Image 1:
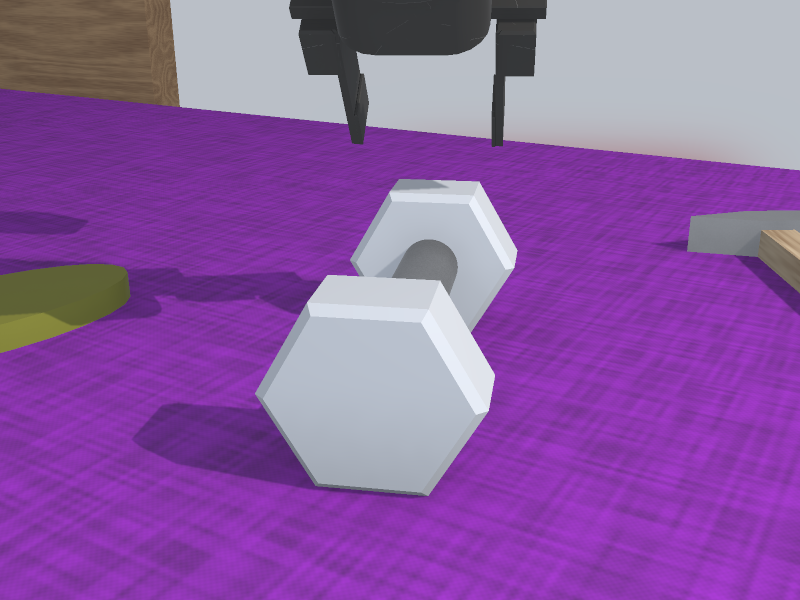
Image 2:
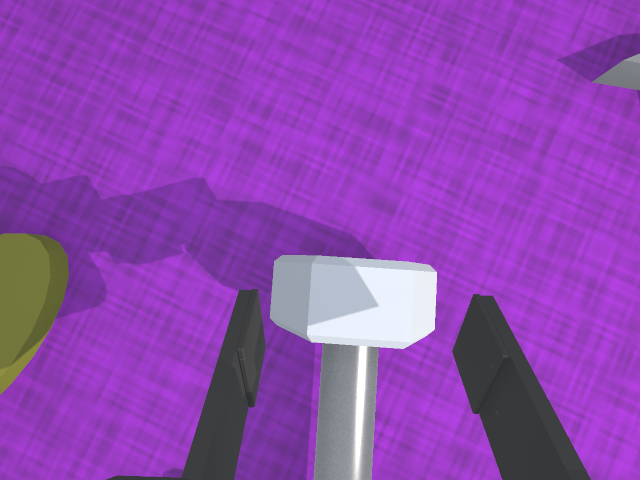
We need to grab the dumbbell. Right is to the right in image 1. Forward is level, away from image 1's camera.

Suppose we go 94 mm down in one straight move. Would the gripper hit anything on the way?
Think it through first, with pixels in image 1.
Path of the gripper's tip: (428, 124) to (428, 331)
Height above the table: 89 mm to -5 mm
After 33 mm, a finger hits the dumbbell at (489, 223).
Answer: Yes
